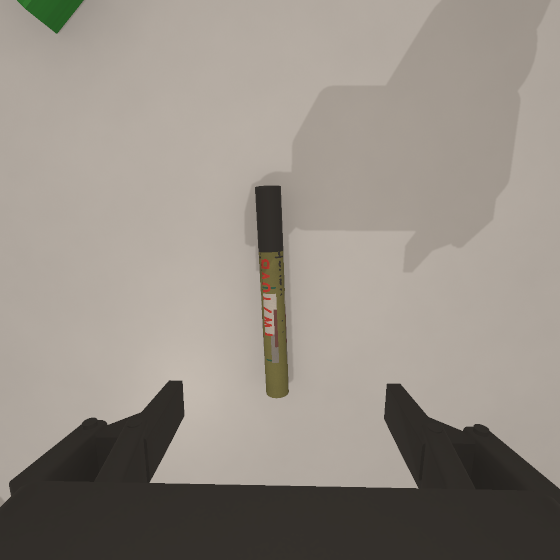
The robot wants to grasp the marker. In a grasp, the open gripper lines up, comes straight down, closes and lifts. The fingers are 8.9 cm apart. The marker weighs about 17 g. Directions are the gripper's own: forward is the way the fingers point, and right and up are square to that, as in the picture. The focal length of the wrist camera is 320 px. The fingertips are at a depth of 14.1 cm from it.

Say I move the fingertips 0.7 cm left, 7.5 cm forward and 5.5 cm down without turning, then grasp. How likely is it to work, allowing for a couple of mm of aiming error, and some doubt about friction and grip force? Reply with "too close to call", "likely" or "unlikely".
unlikely

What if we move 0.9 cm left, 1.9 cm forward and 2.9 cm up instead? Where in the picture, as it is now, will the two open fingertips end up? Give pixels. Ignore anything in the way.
(173, 320) and (357, 322)

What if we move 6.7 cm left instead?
(35, 396) and (234, 399)
